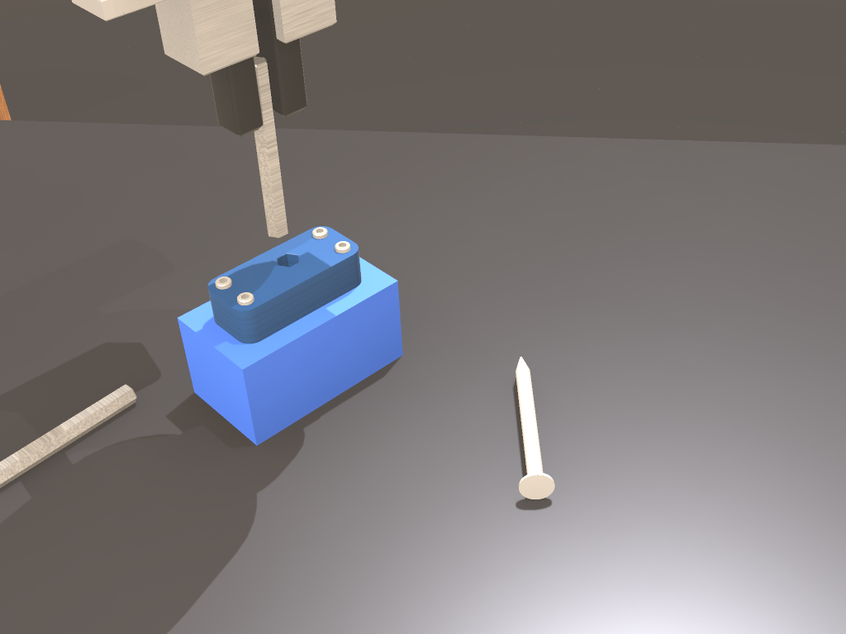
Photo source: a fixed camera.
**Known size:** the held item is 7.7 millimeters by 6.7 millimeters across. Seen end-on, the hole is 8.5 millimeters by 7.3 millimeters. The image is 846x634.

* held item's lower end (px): (277, 233)
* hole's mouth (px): (288, 259)
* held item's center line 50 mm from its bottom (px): (260, 99)
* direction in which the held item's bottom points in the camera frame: [0.03, 0.80, 0.59]
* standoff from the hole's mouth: 11.2 mm
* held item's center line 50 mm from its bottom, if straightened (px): (258, 101)
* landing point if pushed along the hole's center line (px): (281, 259)
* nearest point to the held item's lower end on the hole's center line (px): (284, 233)

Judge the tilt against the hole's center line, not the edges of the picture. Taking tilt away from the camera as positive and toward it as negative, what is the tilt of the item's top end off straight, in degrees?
+2°

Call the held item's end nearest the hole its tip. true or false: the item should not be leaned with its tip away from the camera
false

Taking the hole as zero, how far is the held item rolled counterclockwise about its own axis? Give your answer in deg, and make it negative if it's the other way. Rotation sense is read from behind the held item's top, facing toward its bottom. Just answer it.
0
